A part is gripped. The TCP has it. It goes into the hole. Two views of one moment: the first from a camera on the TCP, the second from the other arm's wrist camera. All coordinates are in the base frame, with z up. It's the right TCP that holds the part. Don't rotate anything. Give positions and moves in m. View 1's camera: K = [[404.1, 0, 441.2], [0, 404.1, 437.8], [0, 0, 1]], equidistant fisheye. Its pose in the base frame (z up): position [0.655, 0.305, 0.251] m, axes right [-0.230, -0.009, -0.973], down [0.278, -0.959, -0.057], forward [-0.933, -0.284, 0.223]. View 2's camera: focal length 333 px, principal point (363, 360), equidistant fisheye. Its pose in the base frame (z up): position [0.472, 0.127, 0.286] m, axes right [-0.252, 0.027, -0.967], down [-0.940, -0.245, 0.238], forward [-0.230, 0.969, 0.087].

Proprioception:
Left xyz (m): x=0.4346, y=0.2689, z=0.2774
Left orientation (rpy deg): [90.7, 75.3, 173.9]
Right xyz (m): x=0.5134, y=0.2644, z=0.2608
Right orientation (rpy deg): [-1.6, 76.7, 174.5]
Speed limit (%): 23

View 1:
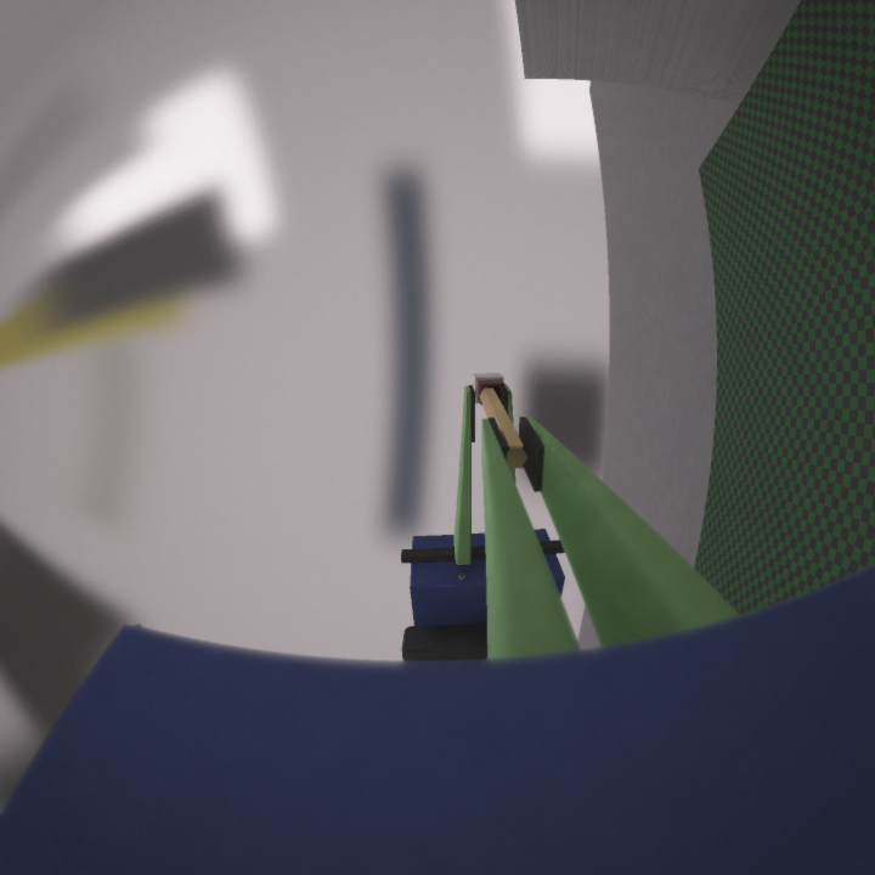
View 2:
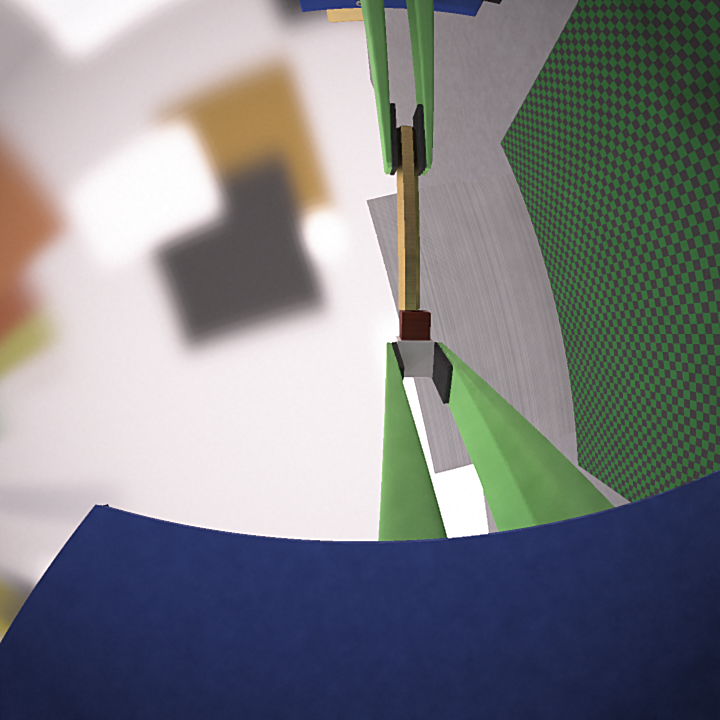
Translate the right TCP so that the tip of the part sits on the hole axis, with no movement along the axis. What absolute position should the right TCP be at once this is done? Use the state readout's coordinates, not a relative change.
x=0.5128, y=0.2651, z=0.2584
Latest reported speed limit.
23%
